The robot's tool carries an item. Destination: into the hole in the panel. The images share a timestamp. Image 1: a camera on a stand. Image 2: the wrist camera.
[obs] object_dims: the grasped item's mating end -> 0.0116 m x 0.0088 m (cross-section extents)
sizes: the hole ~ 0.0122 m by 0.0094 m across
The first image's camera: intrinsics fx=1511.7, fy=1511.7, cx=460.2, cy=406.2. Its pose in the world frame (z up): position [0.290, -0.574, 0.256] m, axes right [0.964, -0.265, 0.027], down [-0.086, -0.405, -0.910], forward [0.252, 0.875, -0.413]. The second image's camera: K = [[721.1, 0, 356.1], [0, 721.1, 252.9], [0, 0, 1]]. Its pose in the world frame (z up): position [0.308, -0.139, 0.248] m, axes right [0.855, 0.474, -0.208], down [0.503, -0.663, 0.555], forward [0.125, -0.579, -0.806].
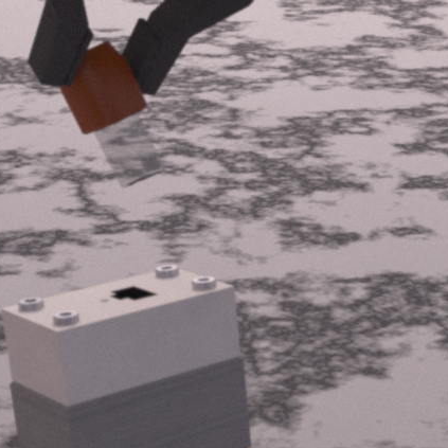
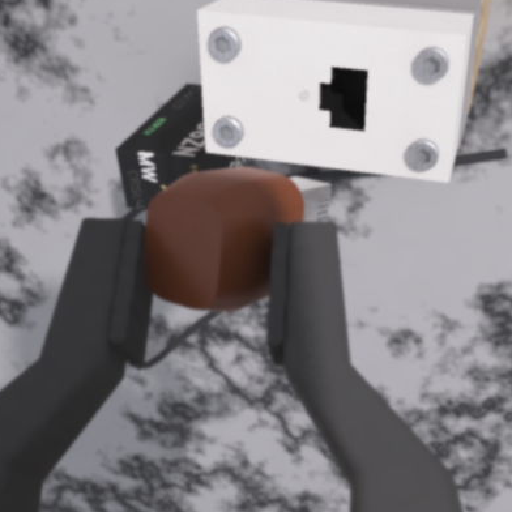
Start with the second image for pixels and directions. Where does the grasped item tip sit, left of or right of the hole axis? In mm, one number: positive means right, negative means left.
+0.4
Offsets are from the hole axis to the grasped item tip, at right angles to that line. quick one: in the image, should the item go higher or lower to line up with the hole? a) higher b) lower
a
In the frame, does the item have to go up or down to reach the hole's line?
It has to go up in the frame.
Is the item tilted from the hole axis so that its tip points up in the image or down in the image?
Down
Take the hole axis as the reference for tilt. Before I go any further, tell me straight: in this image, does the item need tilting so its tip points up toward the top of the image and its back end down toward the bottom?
Yes
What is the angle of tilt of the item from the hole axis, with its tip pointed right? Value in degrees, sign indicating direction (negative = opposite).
+14
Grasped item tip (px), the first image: (144, 177)
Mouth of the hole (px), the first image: (134, 293)
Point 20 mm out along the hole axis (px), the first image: (125, 216)
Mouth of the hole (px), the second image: (348, 99)
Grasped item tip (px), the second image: (310, 215)
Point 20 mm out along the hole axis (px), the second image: (323, 134)
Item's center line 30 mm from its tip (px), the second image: (195, 247)
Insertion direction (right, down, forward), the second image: [0.20, -0.48, 0.85]
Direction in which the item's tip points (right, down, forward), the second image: [0.42, -0.18, 0.89]
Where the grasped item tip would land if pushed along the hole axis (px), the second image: (350, 147)
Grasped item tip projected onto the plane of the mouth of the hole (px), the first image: (157, 299)
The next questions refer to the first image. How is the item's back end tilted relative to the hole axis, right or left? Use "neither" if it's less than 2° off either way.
Left
